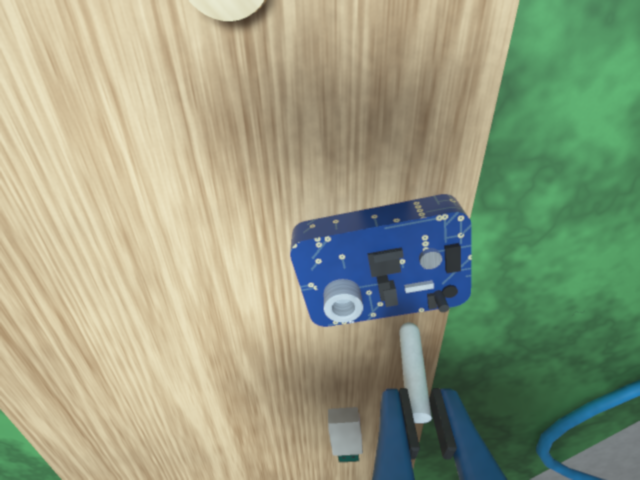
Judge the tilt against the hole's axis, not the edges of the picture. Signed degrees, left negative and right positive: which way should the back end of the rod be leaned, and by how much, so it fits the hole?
+7°

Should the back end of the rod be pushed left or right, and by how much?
Right, 7°

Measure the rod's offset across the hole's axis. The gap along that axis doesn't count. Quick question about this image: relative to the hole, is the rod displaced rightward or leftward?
It's displaced rightward.

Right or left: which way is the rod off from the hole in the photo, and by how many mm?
Right, 19.6 mm

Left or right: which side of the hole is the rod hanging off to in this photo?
right

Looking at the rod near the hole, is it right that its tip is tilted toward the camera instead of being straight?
Yes

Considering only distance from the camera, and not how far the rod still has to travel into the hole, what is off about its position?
It is too close to the camera

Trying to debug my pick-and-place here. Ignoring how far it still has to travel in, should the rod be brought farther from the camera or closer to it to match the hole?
Farther

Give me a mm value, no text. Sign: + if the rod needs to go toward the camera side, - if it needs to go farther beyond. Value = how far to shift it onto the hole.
-1.1
